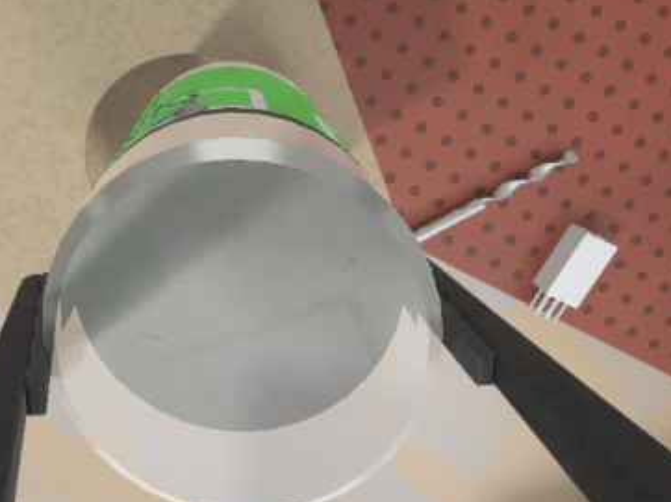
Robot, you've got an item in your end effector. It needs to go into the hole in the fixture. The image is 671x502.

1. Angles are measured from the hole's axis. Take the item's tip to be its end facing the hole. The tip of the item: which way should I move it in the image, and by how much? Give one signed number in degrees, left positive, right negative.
5°

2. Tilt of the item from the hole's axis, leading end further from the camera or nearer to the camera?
Further

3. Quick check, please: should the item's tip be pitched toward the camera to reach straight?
Yes

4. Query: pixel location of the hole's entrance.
(184, 152)

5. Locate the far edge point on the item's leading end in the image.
(257, 236)

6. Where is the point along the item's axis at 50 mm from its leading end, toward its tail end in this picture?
(232, 217)

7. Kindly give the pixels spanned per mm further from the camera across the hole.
3.9

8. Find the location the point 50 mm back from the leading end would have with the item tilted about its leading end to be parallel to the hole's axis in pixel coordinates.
(270, 244)
